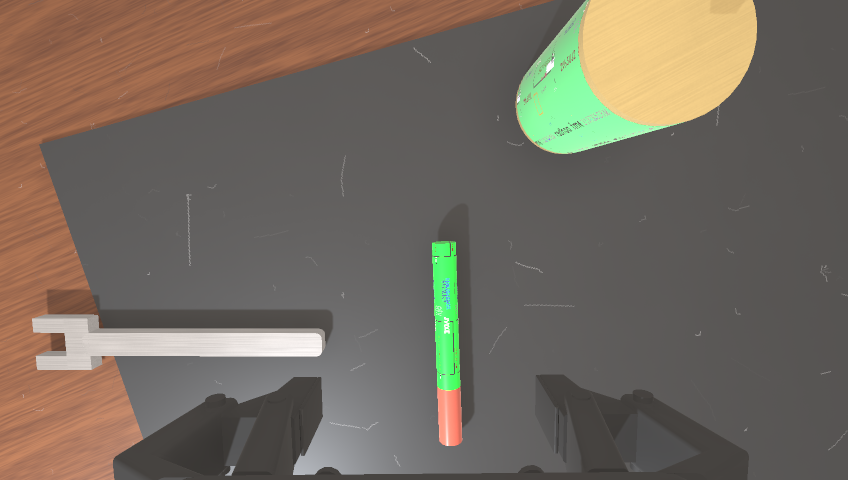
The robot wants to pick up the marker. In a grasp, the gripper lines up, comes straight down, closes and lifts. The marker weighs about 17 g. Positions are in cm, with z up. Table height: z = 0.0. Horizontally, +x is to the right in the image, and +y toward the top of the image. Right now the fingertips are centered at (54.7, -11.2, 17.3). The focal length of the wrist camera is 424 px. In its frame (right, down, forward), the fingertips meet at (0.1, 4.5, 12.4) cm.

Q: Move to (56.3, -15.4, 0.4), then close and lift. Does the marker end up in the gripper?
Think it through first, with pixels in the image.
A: Open fingertips: (405, 339) and (494, 338)
Their height above the table: 0.4 cm
Way in: clear.
The fingers overlap it by 1.2 cm from their tips.
Width at the pads: 1.5 cm
Once gripped, the pads press on it head-on.
Weight: about 17 g
Center of mass: (447, 343), 0.2 cm horizontally from the middle of where it's gripped
The pads can hold that.
Answer: Yes
